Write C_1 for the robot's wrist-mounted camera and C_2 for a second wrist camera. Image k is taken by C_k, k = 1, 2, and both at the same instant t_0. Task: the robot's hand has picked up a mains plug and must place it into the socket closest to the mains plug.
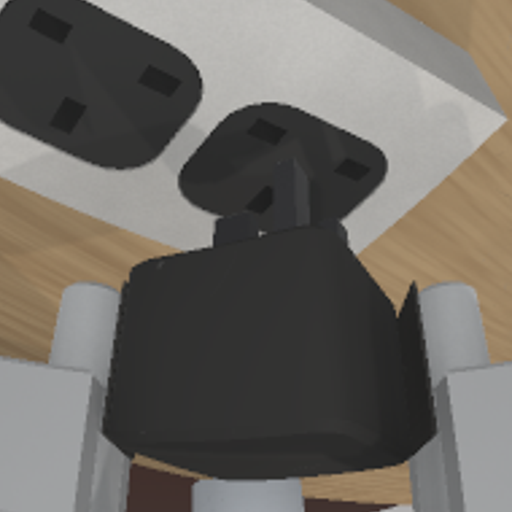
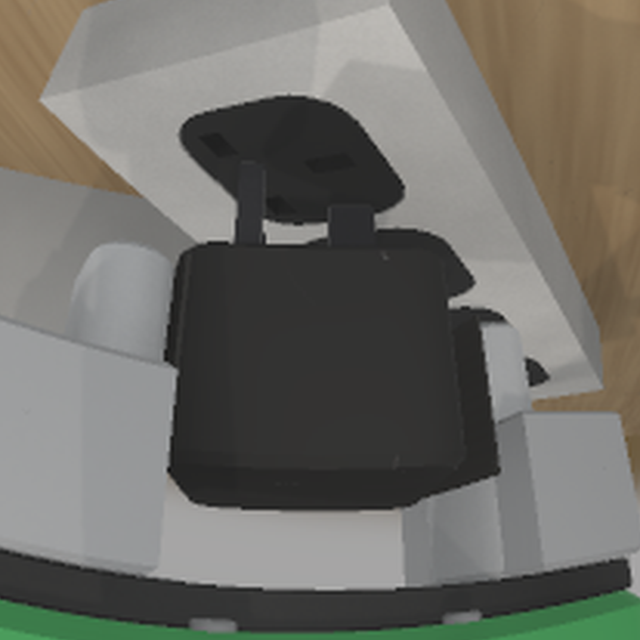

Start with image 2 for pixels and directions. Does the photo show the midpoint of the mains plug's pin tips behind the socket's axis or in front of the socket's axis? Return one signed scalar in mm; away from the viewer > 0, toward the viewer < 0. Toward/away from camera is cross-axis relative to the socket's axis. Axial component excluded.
0.8

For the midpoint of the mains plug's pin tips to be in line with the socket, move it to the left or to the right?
Left

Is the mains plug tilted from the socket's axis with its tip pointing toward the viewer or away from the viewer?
Away

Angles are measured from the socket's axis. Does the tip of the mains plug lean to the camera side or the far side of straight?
It leans to the far side, by 4°.

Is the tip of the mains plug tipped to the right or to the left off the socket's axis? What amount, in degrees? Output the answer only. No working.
Left, 7°

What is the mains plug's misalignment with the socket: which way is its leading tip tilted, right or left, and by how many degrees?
Left, 7 degrees

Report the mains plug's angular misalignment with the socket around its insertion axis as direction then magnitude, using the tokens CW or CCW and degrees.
CW 30

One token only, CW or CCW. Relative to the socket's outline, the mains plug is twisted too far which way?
CW

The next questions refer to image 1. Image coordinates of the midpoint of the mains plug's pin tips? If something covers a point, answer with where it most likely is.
(269, 210)

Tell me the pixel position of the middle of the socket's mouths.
(284, 180)

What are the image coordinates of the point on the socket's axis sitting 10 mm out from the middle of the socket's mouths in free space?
(289, 216)

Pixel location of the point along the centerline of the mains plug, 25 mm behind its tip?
(269, 323)

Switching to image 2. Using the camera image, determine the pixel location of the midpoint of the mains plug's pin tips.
(308, 209)

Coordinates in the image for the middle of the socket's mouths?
(293, 170)

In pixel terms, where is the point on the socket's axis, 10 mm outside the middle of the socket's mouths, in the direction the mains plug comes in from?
(285, 216)

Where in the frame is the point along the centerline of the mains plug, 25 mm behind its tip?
(307, 337)

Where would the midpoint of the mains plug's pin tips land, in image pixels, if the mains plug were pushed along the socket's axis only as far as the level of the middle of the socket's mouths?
(313, 175)

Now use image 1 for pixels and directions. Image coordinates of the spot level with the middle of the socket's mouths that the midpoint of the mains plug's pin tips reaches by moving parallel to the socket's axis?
(266, 183)
